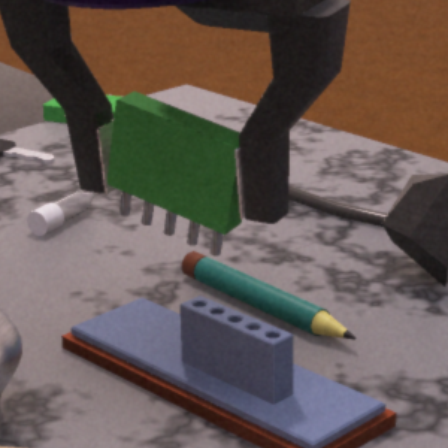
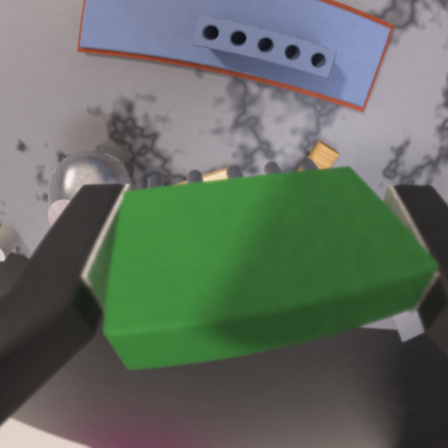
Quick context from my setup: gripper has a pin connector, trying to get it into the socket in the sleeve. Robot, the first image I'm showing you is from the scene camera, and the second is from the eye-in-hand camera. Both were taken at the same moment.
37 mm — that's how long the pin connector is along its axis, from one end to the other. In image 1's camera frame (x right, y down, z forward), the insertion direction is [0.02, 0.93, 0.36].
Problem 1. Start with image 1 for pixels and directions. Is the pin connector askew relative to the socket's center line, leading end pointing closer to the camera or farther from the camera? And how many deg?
Farther, 8 degrees
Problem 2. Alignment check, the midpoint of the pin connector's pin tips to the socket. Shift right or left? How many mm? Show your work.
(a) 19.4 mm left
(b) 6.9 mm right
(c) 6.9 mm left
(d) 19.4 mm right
Leading end at (168, 233), socket at (235, 318)
Gap along the axis ≈ 35.3 mm
Pushed straight in, it lands at (172, 341)
Its miss has a component of 63.1 px left
Scale that way ≈ 3.26 px/mm
Offset = 63.1 / 3.26 = 19.4 mm
Answer: d
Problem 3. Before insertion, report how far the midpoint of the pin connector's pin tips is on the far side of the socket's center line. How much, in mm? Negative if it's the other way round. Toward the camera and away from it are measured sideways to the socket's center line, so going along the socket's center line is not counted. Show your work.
Leading end at (168, 233), socket at (235, 318)
Gap along the axis ≈ 35.3 mm
Pushed straight in, it lands at (172, 341)
Its miss has a component of 21.1 px closer to the camera
Scale that way ≈ 1.46 px/mm
Offset = 21.1 / 1.46 = 14.5 mm
Answer: -14.5
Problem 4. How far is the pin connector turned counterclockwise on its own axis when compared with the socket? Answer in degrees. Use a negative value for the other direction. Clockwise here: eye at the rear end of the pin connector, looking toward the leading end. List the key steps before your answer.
Across its leading end, its midline runs from (120, 211) to (219, 255)
Matched to the socket, that would run from (129, 207) to (210, 260)
So it's rolled about 14° counterclockwise
Answer: 14
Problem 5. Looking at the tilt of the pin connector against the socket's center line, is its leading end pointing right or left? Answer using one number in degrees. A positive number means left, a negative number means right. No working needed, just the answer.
9
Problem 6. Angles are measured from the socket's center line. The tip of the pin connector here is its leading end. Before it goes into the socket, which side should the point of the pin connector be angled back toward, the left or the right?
It should be angled back toward the right.
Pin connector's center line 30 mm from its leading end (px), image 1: (181, 141)
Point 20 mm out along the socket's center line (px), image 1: (234, 259)
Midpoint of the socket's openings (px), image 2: (266, 45)
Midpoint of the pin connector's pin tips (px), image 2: (233, 172)
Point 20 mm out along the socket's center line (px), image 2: (272, 52)
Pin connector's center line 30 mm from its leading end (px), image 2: (275, 283)
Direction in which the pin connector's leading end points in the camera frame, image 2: [-0.22, -0.56, 0.80]
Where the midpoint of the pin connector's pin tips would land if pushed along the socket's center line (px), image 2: (236, 119)
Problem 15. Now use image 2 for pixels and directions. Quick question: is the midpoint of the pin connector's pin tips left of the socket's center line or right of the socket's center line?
Left
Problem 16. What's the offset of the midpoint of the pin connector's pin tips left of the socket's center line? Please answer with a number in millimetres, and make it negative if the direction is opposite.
8.6
